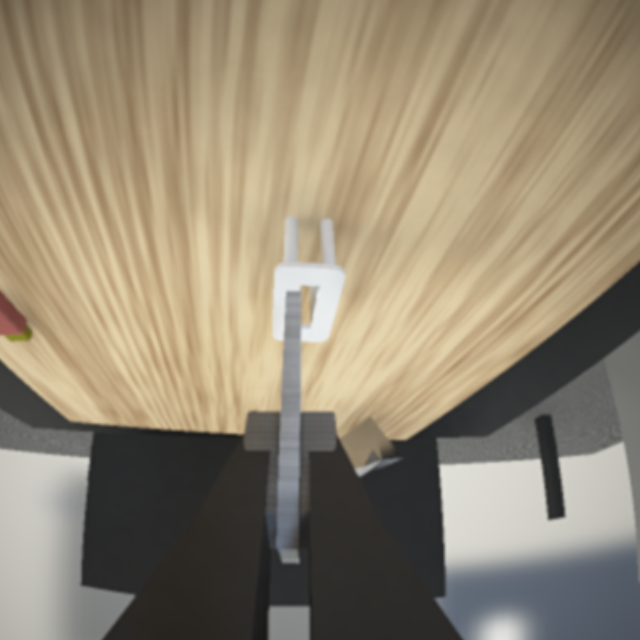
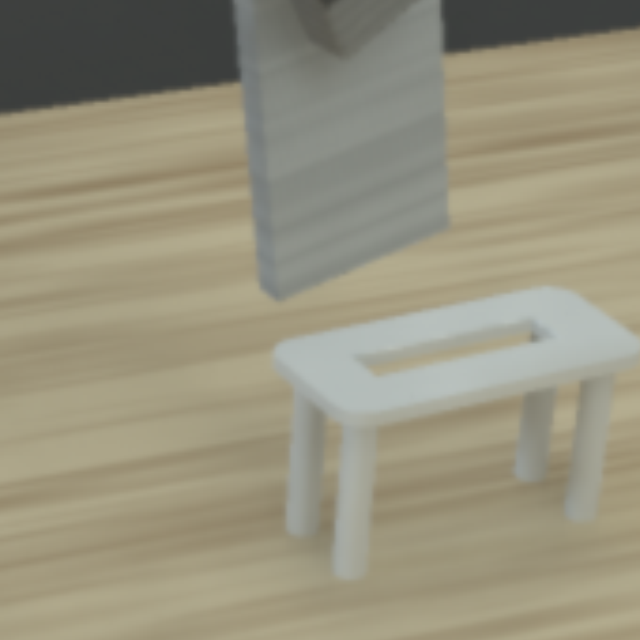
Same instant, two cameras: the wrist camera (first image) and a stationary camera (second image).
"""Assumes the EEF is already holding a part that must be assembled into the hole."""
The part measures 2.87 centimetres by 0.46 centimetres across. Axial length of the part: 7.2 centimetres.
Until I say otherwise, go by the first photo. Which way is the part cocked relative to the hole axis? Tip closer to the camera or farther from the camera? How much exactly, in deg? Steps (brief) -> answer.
If it were straight, the part would be seen about 58° from end-on
It's seen about 49° from end-on
Its back end leans 58 - 49 = 9° closer to the camera, so its tip points farther from the camera
Answer: Farther, 9°
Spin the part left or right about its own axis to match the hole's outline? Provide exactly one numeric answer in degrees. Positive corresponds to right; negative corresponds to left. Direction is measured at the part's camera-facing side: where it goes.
5
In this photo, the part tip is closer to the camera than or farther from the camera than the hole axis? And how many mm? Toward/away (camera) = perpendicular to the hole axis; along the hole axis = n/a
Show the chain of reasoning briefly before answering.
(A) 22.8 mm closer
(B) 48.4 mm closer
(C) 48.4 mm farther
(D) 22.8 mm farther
The first photo: tip at [294, 322], hole at [306, 309]
The second photo: tip at [355, 259], hole at [456, 345]
Let g be the gap along the axis, d the offset away from the first photo's camera, and s the offset to the right in the first photo
s ≈ -4.2 mm
In the first photo it looks 4.1 mm out along the axis: 0.83 g + 0.55 d + 0.01 s = 4.1
In the second photo it looks -14.9 mm across the axis (right is positive): 0.77 d - 0.63 s = -14.9
Solving: g = 20.1 mm, d = -22.8 mm
Answer: A
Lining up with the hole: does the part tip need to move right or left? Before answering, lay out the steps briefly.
Tip at [294, 322], hole at [306, 309]
Gap along the axis ≈ 20.0 mm
Pushed straight in, it lands at [295, 273]
Its miss has a component of 11.4 px left
Scale that way ≈ 2.7 px/mm
Offset = 11.4 / 2.7 = 4.2 mm
Answer: Right
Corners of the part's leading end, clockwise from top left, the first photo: [285, 290], [301, 290], [301, 349], [288, 349]
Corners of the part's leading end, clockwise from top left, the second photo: [259, 290], [429, 217], [449, 230], [278, 303]
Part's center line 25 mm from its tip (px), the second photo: [344, 91]
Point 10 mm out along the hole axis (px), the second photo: [462, 281]
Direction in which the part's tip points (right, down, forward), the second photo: [0.09, 0.73, 0.67]
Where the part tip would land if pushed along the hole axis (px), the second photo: [345, 392]
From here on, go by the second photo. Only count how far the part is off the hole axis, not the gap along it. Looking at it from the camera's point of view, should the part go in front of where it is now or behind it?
behind
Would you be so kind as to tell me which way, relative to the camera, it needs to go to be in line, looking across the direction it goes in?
Away from the camera
